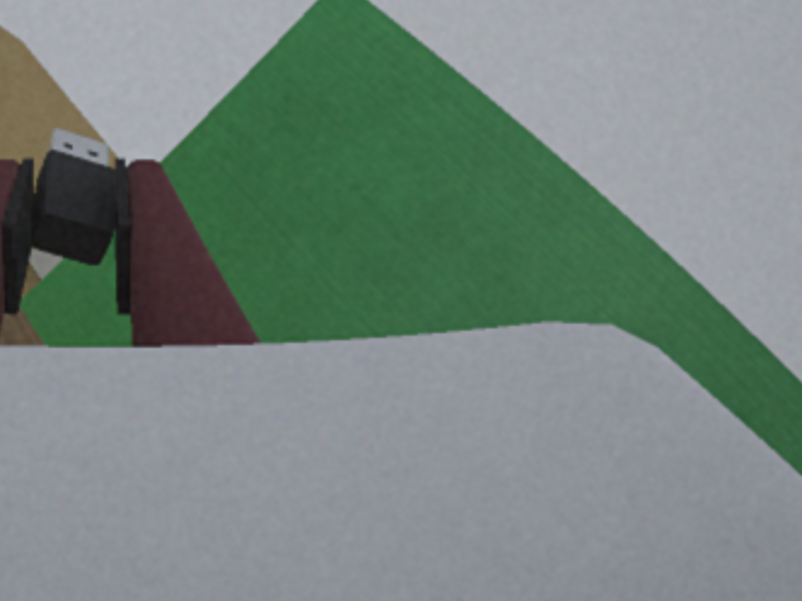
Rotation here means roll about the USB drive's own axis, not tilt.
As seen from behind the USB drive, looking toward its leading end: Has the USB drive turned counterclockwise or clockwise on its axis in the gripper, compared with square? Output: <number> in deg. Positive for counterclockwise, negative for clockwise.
-20.0
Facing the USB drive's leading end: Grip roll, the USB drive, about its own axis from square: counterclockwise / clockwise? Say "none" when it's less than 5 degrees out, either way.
Counterclockwise
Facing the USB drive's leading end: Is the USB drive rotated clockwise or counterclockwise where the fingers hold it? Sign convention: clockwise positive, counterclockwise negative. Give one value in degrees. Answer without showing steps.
-20.0
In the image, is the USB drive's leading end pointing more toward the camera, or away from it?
Away
